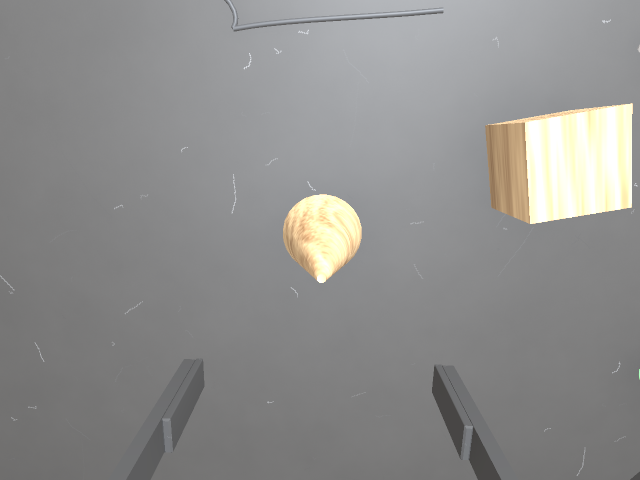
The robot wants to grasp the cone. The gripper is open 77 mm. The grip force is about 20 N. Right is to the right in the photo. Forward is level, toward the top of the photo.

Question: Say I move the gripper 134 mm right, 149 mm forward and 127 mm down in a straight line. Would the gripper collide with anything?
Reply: No
